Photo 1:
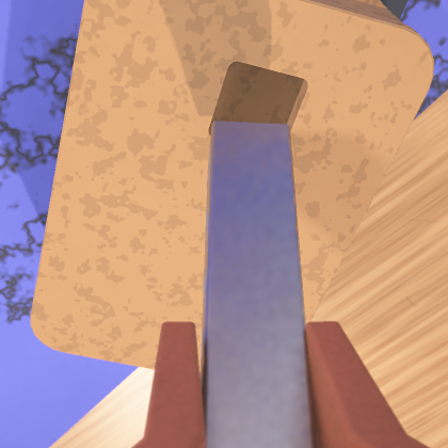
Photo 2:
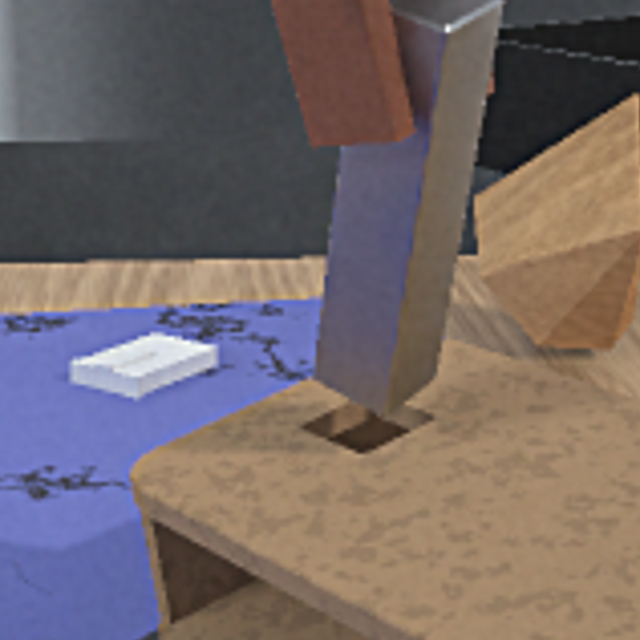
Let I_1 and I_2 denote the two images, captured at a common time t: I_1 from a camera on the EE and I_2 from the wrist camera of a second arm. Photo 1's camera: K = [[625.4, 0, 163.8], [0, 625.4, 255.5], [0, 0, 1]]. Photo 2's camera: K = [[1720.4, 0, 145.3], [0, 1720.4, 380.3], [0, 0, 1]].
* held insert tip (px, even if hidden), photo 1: (246, 149)
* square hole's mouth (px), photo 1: (257, 109)
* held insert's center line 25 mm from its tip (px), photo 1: (248, 262)
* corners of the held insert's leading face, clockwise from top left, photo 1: (214, 121), (287, 124), (276, 175), (210, 172)
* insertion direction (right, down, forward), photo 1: [0.01, -0.57, 0.82]
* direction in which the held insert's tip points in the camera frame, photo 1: [0.07, -0.80, 0.60]
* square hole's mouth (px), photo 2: (367, 422)
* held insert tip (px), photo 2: (374, 380)
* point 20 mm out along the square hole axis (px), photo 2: (351, 299)
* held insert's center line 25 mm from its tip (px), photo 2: (395, 235)
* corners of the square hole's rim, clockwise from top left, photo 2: (296, 427), (372, 391), (439, 417), (362, 455)
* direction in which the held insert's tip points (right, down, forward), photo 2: [-0.04, 0.79, 0.62]
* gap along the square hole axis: 8.7 mm
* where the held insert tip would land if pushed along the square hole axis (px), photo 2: (380, 433)
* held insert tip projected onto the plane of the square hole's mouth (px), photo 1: (242, 129)

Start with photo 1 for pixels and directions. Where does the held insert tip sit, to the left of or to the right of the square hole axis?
left

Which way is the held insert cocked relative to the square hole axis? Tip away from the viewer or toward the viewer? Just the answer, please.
toward

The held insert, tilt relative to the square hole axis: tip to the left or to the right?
right

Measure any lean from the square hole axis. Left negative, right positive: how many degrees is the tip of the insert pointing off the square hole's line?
9°

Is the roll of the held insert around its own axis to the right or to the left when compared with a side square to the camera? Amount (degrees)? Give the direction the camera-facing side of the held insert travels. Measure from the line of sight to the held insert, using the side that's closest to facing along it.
7° right

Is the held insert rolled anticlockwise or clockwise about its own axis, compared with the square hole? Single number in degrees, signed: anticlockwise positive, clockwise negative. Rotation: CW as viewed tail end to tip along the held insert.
+13

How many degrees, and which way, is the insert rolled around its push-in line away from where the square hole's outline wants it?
13° counterclockwise.

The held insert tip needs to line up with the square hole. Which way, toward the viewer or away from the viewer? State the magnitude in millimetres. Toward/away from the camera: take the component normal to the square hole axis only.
3.1 mm toward

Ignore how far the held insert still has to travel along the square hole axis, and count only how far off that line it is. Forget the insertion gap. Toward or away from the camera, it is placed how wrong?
Too far away from the camera

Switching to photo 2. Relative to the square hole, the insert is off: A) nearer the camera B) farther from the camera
A

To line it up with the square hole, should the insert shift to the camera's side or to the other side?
the other side
